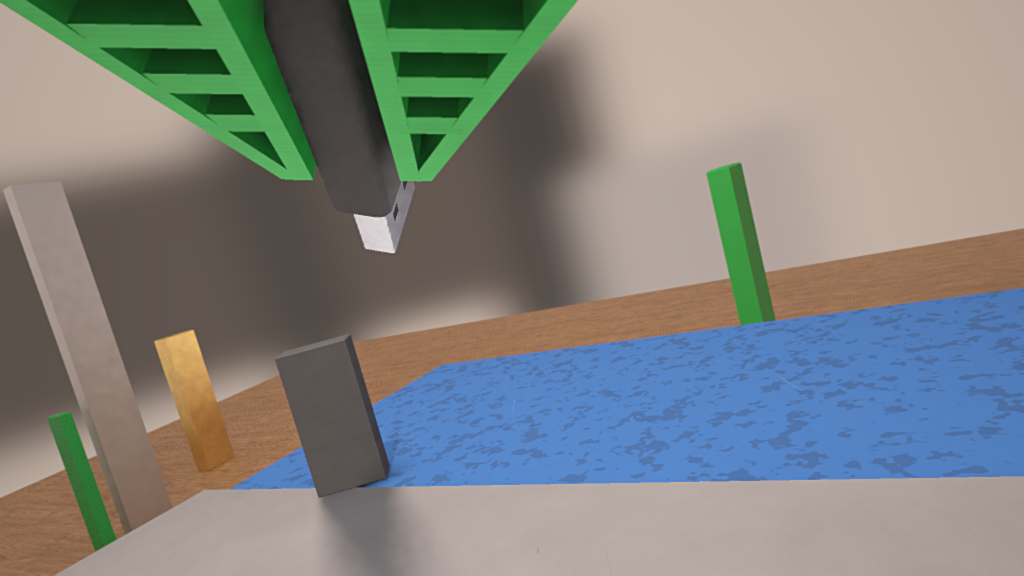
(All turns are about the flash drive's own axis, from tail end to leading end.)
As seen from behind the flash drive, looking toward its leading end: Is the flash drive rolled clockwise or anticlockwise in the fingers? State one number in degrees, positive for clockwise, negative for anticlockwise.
+10

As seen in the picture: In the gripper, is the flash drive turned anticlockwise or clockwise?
Clockwise

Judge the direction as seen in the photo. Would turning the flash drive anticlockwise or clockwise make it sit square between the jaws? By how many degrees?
10° anticlockwise

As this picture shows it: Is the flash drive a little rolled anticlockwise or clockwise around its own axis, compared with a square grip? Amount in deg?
10° clockwise
